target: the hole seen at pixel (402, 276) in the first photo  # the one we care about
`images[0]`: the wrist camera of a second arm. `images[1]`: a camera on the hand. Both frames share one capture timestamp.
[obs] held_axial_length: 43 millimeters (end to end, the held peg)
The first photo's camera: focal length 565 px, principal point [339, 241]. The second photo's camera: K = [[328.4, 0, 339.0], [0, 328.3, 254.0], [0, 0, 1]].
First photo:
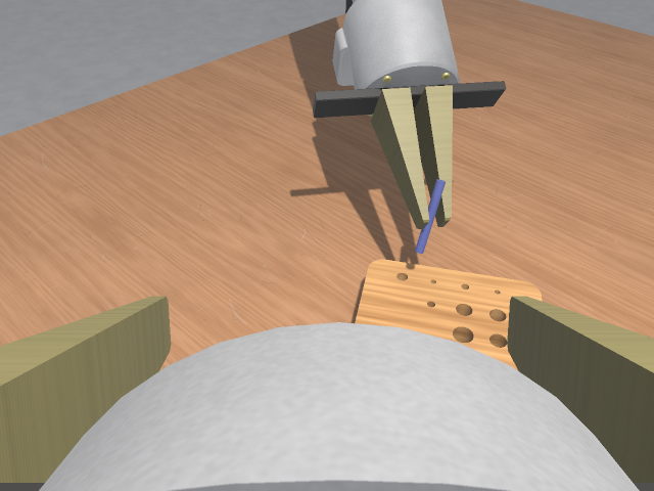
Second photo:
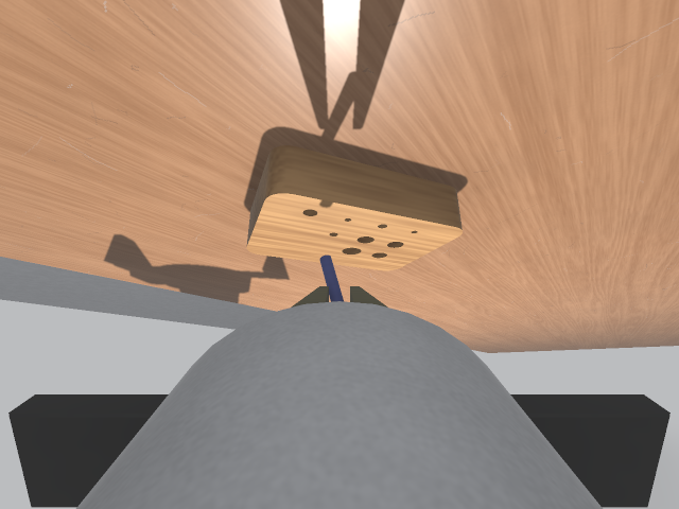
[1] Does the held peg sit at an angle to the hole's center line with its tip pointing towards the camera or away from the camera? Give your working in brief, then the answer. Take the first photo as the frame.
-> If it were straight, the held peg would be seen about 49° from end-on
It's seen about 69° from end-on
Its tail end leans 69 - 49 = 20° away from the camera, so its tip points towards the camera
So: Towards
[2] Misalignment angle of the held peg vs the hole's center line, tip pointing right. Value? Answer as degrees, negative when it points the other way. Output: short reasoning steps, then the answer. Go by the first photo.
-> Tip at [419, 251]
30 mm back along its center line: [434, 202]
If it were straight, that would be at [425, 209]
The difference has a component of 7.6 px right
At about 1.87 px/mm, that's 7.6 / 1.87 = 4.1 mm
Its tail end leans asin(4.1 / 30) = 8° that way, so its tip points left
So: -8
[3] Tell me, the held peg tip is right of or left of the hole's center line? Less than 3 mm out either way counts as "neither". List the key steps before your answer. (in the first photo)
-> Tip at [419, 251], hole at [402, 276]
Gap along the axis ≈ 21.0 mm
Pushed straight in, it lands at [414, 278]
Its miss has a component of 12.6 px right
Scale that way ≈ 1.7 px/mm
Offset = 12.6 / 1.7 = 7.4 mm
So: Right
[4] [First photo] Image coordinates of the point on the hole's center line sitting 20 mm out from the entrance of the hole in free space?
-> [405, 251]
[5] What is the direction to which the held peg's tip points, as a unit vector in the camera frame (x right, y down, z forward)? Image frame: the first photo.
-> [-0.22, 0.90, 0.38]
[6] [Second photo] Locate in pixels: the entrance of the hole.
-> [310, 212]
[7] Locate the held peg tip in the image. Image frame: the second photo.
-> [325, 258]
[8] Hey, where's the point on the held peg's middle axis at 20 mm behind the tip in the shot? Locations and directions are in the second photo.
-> [336, 298]
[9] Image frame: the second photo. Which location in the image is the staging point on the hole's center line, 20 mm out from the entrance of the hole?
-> [308, 254]
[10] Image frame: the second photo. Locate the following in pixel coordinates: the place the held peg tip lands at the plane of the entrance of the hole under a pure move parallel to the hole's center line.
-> [326, 215]
